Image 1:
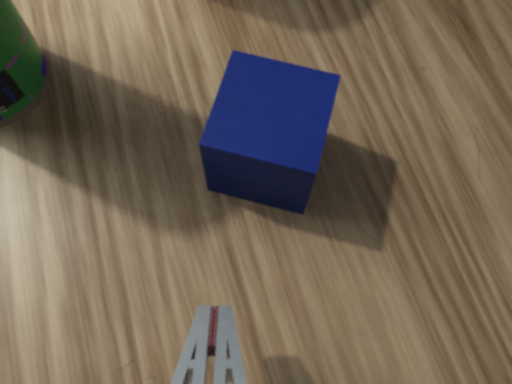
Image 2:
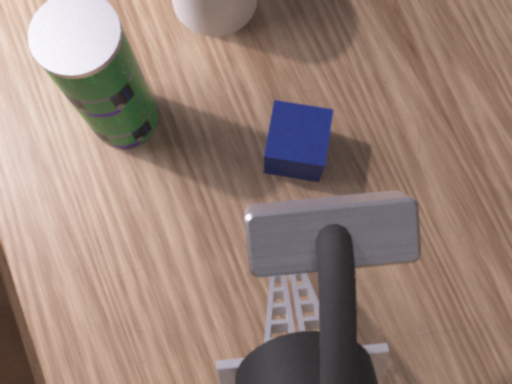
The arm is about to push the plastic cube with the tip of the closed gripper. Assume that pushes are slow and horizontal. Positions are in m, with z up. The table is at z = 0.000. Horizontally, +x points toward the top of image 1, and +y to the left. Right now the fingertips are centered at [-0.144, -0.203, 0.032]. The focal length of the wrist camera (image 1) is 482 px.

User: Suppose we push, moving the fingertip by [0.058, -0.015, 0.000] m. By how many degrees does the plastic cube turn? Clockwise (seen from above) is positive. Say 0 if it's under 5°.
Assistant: 0

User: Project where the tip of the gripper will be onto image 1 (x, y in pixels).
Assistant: [259, 156]

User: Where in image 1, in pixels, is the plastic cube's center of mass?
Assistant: [269, 136]

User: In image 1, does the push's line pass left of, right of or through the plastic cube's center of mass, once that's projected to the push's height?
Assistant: Through it

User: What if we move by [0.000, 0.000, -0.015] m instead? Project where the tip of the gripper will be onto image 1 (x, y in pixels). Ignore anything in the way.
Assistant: [218, 317]

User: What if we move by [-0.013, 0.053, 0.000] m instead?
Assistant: [49, 351]
